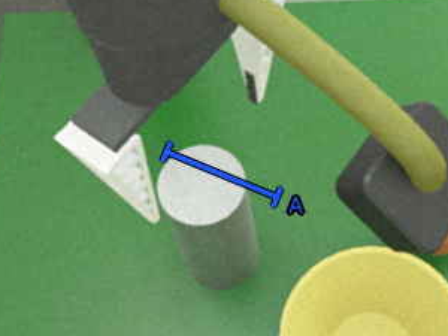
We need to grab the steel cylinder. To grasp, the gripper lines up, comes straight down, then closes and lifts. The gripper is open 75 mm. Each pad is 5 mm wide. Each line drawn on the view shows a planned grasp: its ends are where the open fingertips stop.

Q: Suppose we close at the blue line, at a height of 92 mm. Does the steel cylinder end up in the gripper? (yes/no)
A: no
